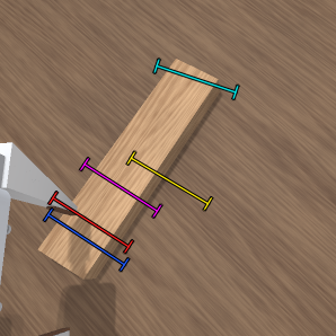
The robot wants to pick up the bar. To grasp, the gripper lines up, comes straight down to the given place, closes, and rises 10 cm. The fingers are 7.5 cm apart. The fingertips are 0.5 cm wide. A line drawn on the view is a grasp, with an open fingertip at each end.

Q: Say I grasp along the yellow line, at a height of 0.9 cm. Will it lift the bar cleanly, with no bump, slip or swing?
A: No.
